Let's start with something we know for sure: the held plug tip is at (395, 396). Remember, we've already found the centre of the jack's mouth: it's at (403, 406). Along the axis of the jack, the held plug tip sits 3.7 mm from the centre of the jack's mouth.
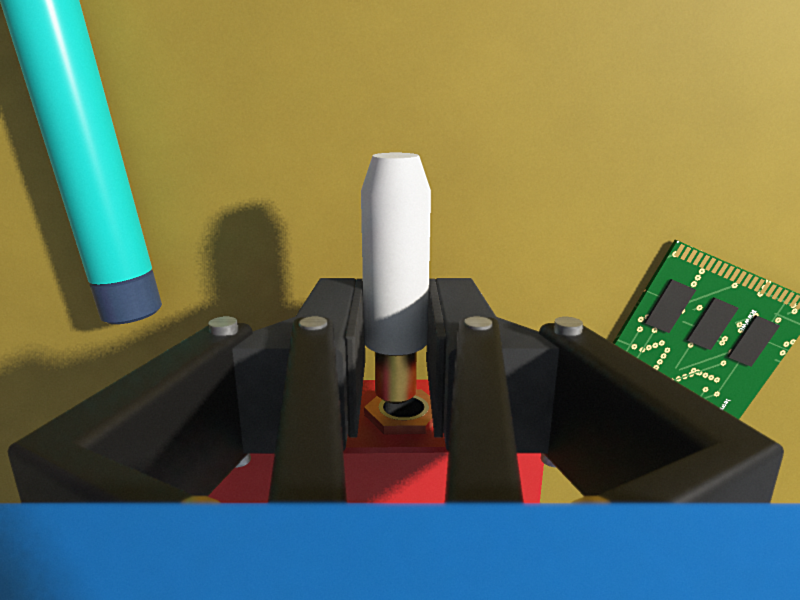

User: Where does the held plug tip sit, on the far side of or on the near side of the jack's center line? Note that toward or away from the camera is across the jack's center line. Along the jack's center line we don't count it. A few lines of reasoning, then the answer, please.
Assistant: Tip at (395, 396), jack at (403, 406)
Gap along the axis ≈ 3.7 mm
Pushed straight in, it lands at (395, 410)
Its miss has a component of 3.8 px to the near side
Scale that way ≈ 2.25 px/mm
Offset = 3.8 / 2.25 = 1.7 mm
Answer: near side

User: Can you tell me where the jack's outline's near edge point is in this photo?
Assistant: (403, 417)

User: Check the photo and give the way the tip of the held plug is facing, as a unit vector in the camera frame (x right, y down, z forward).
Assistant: [0.00, 0.94, 0.35]

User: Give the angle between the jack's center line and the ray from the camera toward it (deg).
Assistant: 59

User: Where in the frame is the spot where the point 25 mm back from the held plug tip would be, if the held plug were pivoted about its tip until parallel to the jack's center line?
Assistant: (395, 294)

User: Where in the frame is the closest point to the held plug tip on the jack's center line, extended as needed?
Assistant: (403, 392)

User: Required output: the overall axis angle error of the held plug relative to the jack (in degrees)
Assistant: 0
